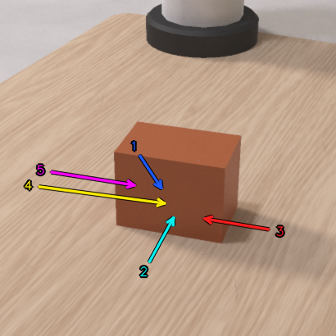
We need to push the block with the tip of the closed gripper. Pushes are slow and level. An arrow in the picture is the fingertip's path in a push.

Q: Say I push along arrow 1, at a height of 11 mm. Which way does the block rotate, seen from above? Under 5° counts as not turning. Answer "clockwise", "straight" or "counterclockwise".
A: counterclockwise
